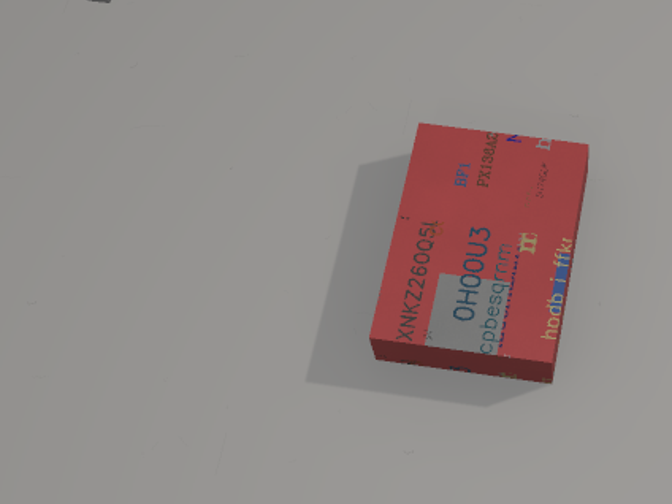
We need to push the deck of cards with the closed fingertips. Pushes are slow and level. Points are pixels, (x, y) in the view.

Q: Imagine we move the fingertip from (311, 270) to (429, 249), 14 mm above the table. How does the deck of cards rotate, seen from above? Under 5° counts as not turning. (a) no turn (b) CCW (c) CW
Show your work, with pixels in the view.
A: In the view, it goes mostly right.
The center of mass is at (483, 250). Projected to the push's height, it's at (483, 243).
The push's line passes through the center of mass.
Pushing right, through the center of mass, slides it with almost no turn.
Answer: a
